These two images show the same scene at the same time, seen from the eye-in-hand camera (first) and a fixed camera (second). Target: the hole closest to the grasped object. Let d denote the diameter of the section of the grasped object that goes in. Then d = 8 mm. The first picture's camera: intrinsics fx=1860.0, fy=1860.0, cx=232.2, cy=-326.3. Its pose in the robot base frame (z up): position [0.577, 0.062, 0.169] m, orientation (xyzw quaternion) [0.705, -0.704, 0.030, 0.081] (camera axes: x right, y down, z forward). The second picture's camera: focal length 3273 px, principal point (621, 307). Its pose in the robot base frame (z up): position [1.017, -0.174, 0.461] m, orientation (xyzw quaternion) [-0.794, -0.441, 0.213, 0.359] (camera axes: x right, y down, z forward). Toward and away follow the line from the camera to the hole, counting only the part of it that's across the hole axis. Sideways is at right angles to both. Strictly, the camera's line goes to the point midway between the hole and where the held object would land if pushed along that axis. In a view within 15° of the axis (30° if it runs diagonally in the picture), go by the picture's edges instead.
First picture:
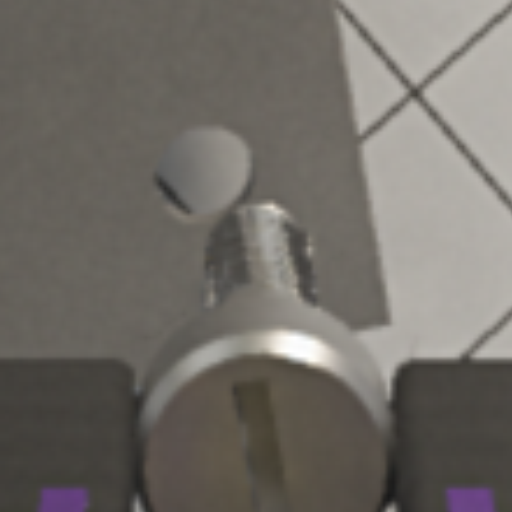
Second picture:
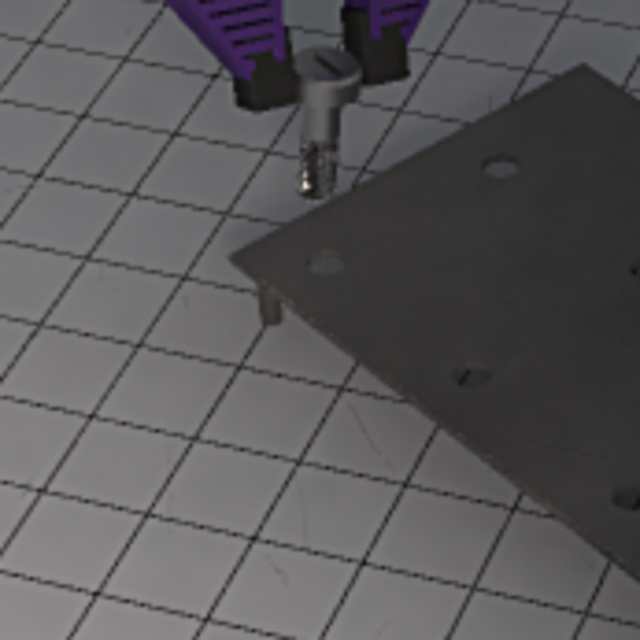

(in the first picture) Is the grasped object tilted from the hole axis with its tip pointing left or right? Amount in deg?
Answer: Right, 8°
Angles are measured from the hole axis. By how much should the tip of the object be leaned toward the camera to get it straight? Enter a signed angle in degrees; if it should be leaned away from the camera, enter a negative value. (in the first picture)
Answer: 4°
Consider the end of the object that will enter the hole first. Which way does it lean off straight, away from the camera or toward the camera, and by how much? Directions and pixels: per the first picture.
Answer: Away from the camera, 4°
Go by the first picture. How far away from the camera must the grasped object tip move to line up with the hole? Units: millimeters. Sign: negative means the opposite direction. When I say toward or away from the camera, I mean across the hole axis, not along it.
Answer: 0.5
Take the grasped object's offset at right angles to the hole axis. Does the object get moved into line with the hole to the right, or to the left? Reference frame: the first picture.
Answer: left
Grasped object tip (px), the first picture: (257, 254)
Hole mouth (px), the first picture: (205, 175)
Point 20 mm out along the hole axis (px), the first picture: (244, 268)
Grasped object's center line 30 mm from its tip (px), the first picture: (264, 455)
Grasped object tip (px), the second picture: (316, 193)
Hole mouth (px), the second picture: (326, 262)
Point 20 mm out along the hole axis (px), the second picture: (318, 188)
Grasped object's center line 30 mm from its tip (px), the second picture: (325, 70)
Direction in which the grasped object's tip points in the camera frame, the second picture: [-0.11, 0.80, 0.58]
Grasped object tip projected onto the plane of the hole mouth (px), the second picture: (324, 266)
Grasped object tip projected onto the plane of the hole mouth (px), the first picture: (217, 164)
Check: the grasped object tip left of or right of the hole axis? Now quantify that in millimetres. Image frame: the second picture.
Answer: Left, 0.5 mm
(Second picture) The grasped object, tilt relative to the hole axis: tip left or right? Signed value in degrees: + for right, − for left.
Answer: -8
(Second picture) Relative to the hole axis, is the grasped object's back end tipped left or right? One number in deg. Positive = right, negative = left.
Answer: 8
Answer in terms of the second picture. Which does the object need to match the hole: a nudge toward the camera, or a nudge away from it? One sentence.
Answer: It needs a nudge away from the camera.
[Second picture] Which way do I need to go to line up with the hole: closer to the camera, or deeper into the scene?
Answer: Deeper into the scene.
